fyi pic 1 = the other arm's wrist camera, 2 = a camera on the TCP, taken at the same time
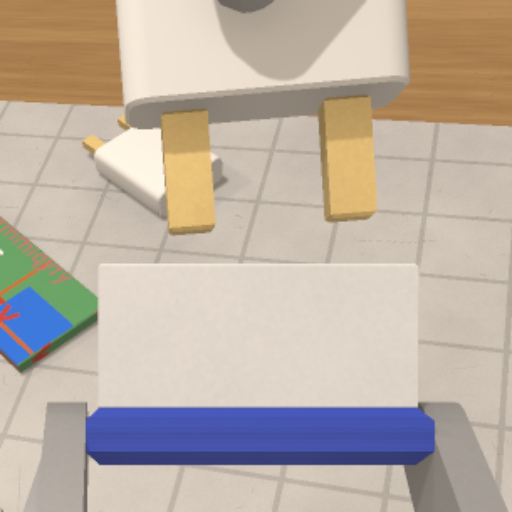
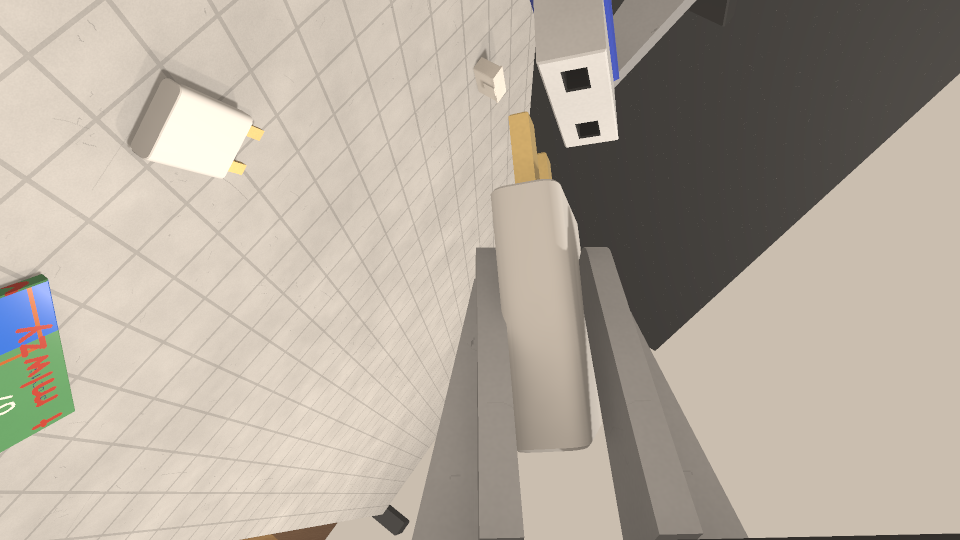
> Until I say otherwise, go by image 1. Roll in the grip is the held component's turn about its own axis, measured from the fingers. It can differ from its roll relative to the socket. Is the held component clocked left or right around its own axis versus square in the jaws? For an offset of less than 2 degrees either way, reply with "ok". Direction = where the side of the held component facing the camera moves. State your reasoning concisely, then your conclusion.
Across its leading end, its midline runs from [169, 234] to [373, 217]
Square in the fingers, that would run from [172, 239] to [377, 211]
So it's rolled about 18° right
Answer: Right
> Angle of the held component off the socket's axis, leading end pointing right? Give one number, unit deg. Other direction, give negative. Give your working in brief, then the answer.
Leading end at [271, 225]
20 mm back along its center line: [261, 78]
If it were straight, that would be at [271, 80]
The difference has a component of 10.3 px left
At about 7.38 px/mm, that's 10.3 / 7.38 = 1.4 mm
Its tail end leans asin(1.4 / 20) = 4° that way, so its leading end points right
Answer: 4
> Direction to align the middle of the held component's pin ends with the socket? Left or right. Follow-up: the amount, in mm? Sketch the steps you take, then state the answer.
Leading end at [271, 225], socket at [249, 273]
Gap along the axis ≈ 8.6 mm
Pushed straight in, it lands at [270, 287]
Its miss has a component of 21.2 px right
Scale that way ≈ 7.65 px/mm
Offset = 21.2 / 7.65 = 2.8 mm
Answer: 2.8 mm left
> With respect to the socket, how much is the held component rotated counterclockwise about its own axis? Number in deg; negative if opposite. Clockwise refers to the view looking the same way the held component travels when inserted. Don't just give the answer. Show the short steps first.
Across its leading end, its midline runs from [169, 234] to [373, 217]
Matched to the socket, that would run from [169, 233] to [373, 217]
So it's rolled about 1° clockwise
Answer: -1
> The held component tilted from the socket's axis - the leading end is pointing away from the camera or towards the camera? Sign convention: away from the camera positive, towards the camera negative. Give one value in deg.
4
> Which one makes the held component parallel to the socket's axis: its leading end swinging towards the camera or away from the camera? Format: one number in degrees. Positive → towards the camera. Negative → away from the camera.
4
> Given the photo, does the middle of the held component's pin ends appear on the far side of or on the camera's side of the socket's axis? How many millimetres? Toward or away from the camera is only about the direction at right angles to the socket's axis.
11.9 mm to the far side
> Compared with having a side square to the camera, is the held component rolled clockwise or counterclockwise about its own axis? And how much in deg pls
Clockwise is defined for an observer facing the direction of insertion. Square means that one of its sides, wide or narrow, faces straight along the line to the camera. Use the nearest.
9 degrees counterclockwise
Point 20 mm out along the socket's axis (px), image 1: [250, 113]
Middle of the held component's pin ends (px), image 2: [531, 139]
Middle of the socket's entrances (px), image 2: [582, 107]
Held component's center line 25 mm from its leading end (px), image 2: [543, 248]
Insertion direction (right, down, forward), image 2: [-0.01, -0.97, 0.25]
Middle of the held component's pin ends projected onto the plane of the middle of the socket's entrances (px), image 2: [529, 105]
